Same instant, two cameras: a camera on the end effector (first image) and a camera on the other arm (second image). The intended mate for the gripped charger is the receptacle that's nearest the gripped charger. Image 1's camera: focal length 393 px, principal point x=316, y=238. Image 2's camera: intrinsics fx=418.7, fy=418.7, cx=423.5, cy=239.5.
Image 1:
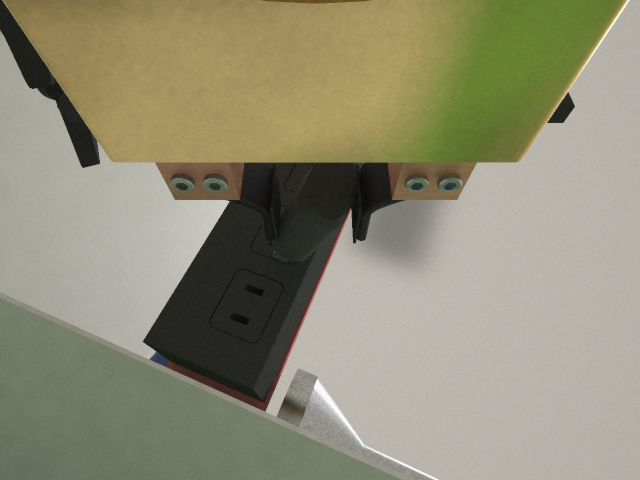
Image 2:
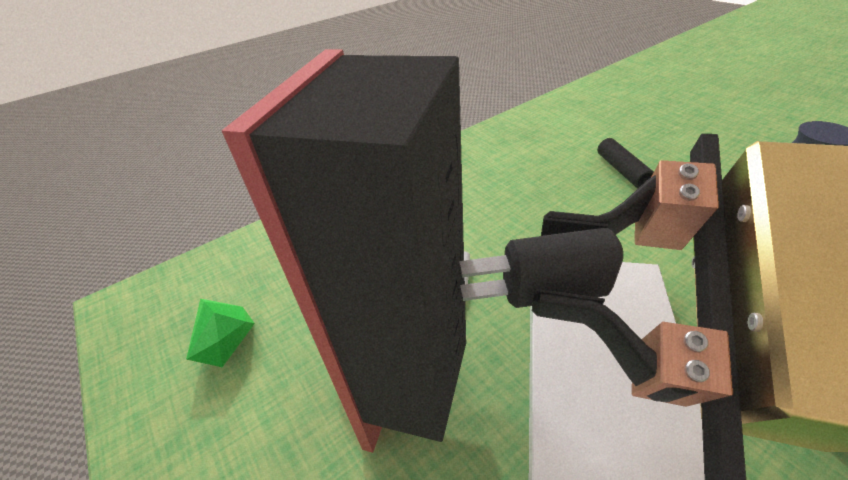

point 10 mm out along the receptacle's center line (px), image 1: x=282, y=220
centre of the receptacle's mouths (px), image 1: x=283, y=233
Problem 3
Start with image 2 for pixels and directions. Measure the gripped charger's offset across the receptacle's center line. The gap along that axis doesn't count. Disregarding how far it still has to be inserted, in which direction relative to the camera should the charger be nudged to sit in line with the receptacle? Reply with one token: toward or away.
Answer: toward
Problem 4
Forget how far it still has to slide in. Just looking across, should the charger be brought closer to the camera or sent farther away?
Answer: closer
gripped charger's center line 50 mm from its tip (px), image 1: x=328, y=191
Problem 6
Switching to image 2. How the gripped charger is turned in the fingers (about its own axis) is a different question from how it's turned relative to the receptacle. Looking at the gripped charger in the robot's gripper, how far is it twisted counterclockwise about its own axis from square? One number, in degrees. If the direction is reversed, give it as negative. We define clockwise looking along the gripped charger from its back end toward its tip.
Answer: -22
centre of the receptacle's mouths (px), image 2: x=454, y=276
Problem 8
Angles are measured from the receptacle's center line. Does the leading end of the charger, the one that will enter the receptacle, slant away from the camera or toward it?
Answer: toward
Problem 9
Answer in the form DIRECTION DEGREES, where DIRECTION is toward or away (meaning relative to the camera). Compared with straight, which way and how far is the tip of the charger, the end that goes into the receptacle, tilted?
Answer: toward 15
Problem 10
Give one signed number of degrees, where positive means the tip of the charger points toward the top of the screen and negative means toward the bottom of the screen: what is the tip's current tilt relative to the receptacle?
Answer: -16
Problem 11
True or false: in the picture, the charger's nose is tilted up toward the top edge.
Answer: False
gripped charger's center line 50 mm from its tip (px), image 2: x=599, y=263
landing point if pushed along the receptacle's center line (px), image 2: x=456, y=281
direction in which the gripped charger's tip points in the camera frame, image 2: [-0.99, 0.13, -0.02]
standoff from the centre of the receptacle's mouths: 1 mm
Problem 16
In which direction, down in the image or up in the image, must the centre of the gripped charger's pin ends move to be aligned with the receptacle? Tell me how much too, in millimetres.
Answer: up, 1 mm
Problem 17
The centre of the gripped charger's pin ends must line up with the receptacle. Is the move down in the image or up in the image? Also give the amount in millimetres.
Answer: up, 1 mm
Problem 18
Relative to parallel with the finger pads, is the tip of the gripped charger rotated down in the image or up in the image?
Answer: down
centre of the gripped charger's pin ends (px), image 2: x=460, y=281
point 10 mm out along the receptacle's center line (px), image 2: x=483, y=280
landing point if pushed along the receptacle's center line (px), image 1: x=285, y=246
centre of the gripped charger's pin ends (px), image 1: x=284, y=245
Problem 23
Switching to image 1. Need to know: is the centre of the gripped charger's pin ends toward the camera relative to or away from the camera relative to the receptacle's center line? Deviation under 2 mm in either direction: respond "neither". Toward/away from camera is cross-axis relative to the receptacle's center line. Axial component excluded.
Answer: toward
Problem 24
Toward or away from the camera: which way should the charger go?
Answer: Away from the camera
